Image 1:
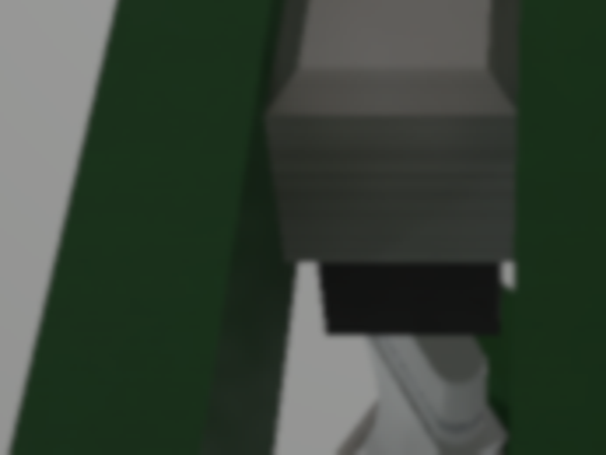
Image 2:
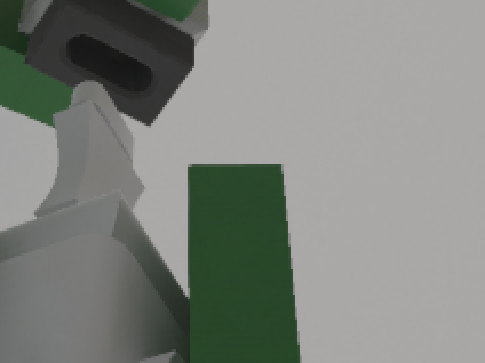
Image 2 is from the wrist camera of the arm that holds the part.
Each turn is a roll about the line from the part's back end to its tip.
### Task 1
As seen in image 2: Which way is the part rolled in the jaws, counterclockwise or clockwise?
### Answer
Counterclockwise
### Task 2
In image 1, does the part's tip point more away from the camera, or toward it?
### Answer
Toward
